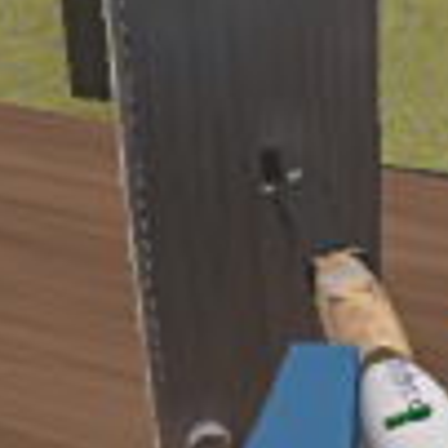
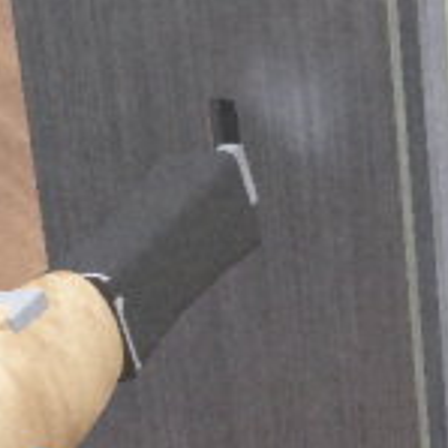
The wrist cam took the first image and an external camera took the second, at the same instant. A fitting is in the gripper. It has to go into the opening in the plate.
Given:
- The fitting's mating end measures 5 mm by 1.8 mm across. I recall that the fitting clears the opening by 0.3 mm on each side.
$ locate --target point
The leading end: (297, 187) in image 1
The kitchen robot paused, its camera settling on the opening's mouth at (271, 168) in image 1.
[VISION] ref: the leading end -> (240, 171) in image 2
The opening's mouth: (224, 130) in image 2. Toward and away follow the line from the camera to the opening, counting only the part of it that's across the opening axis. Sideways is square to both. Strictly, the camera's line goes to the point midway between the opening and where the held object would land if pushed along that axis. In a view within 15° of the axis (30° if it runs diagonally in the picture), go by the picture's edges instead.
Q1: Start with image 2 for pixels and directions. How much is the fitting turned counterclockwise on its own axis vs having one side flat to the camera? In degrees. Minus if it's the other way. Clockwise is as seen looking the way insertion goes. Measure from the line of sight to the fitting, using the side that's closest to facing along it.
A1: -34
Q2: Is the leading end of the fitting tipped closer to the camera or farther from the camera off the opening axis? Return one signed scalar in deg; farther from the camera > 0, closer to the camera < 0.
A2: 3
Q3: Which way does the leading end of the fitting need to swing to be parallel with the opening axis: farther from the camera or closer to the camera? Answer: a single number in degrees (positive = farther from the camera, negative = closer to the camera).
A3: -3
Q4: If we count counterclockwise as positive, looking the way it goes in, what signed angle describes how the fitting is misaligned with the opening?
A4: 14°
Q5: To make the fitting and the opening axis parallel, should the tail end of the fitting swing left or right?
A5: Right
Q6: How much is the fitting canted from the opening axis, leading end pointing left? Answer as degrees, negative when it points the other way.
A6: -2
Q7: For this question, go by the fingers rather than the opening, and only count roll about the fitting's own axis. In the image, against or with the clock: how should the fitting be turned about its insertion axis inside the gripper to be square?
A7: with the clock
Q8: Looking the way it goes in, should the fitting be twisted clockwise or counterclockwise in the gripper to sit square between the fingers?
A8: It should be twisted clockwise in the gripper.
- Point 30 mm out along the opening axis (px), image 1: (316, 291)
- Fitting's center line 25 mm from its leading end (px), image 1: (338, 277)
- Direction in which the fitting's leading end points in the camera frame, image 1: [-0.26, -0.41, 0.88]
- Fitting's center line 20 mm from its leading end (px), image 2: (127, 283)
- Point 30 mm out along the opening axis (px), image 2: (52, 324)
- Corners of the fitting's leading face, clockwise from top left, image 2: (221, 144), (241, 142), (258, 199), (238, 200)
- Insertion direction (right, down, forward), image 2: [0.26, -0.51, 0.82]
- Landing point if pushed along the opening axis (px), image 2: (258, 150)
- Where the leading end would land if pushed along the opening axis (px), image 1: (292, 174)
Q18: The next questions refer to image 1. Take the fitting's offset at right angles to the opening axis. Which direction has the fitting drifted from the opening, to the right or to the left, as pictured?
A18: It has drifted to the right.
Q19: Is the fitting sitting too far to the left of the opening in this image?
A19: No
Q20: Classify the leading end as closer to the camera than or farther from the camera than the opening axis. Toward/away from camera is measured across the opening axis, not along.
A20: Farther
